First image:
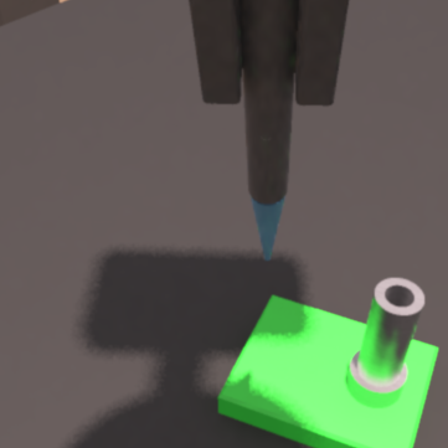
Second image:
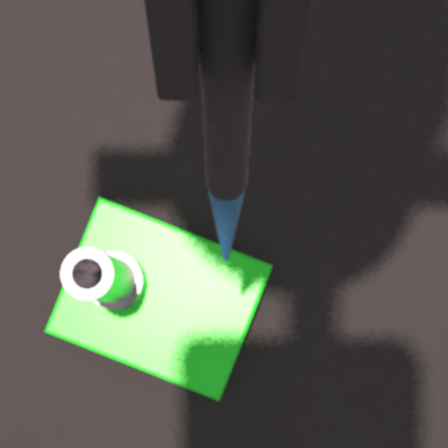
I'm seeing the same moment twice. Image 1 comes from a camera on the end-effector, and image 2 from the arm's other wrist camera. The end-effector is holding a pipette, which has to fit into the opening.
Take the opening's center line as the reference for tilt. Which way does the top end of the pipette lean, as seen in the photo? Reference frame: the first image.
Right
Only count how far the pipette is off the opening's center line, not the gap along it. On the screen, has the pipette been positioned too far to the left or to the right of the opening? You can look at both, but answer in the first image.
It has been positioned too far to the left.
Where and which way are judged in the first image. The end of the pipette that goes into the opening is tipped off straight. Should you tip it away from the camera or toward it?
toward
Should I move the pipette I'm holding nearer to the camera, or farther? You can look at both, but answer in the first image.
I should move it farther.
